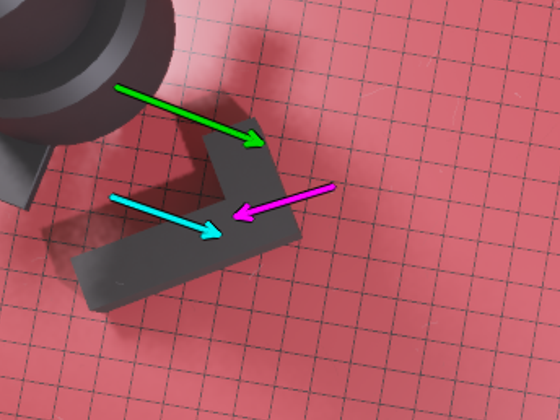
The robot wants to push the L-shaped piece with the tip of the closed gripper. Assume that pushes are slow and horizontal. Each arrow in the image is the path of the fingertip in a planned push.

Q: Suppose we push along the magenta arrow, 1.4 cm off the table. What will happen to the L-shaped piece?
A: It slides along with almost no turn.
